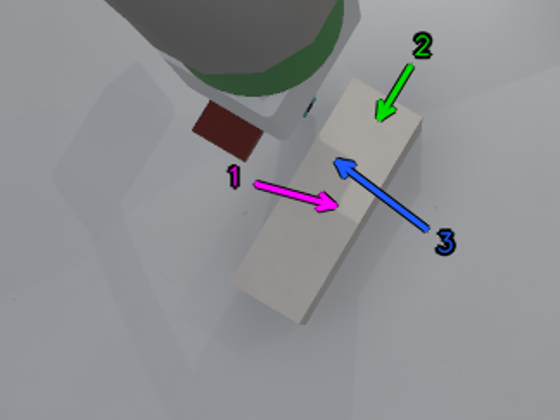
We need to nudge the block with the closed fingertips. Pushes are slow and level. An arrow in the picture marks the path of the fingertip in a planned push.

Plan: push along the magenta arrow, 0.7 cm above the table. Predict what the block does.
It slides along with almost no turn.

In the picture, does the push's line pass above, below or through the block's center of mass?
Through it

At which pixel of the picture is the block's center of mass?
(329, 203)
